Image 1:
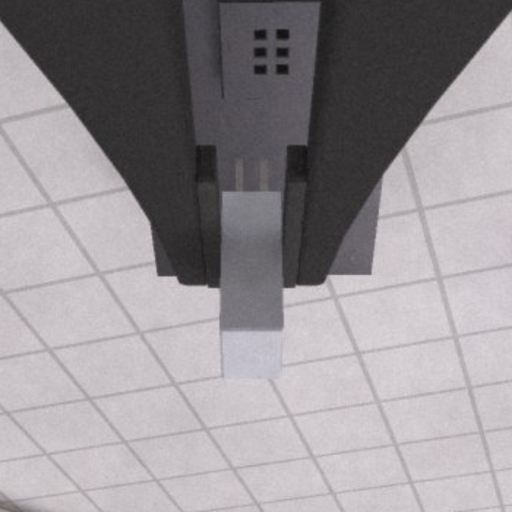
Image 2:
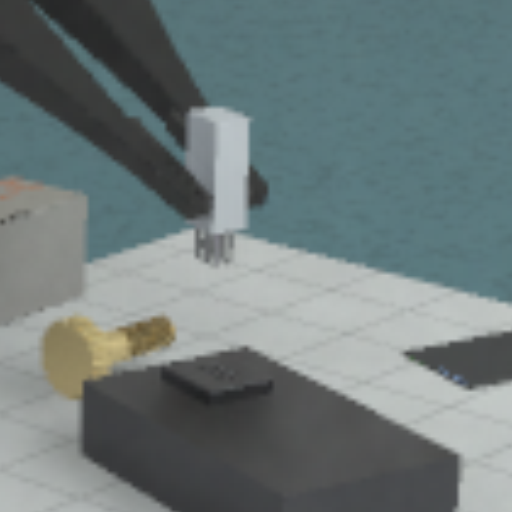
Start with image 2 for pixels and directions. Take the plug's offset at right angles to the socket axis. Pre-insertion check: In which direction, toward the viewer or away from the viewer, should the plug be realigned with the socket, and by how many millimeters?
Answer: Away from the viewer, 3.1 mm
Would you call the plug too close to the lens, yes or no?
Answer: Yes
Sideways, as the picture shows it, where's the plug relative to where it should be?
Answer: Too far left
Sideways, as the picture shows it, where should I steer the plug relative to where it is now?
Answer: Further right
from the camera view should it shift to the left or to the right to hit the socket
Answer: to the right
